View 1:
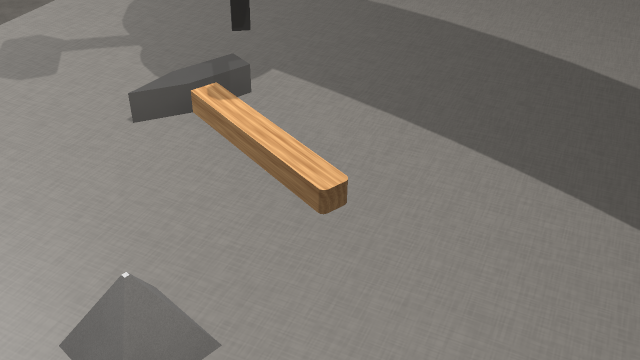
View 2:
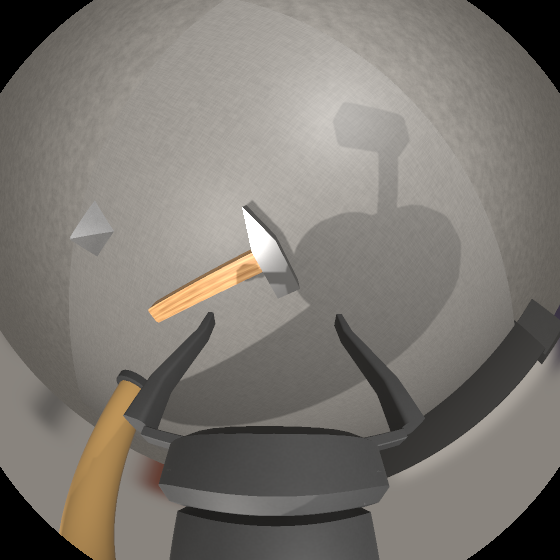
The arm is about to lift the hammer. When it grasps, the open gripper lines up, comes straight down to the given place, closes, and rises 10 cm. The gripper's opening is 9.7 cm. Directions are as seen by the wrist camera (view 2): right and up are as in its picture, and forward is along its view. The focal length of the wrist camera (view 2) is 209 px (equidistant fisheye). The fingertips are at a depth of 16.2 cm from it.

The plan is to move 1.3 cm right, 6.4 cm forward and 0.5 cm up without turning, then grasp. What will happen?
The fingers miss it, and close on air.
